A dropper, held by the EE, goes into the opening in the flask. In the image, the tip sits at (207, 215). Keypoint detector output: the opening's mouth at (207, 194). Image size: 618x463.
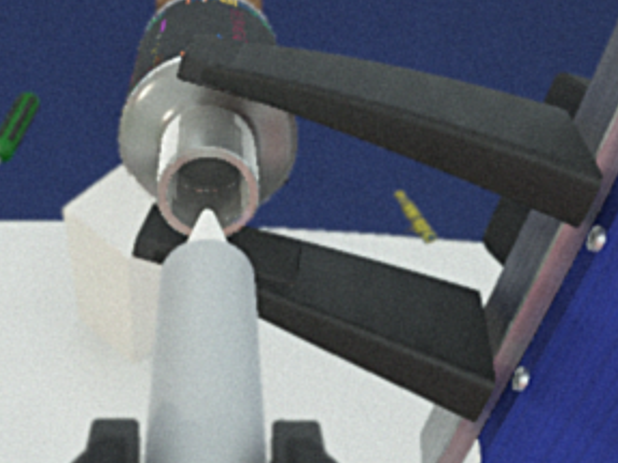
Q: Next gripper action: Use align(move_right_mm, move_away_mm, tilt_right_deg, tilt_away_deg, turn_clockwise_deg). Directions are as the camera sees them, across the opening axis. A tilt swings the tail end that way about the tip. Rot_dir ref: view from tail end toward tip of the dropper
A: align(0.0, 0.0, 0, 0, 0)

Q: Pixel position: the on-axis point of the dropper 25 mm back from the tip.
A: (206, 287)

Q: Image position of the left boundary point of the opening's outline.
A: (166, 194)

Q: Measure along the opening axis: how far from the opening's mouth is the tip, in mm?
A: 8.7 mm

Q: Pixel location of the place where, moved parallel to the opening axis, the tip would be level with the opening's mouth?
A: (207, 194)
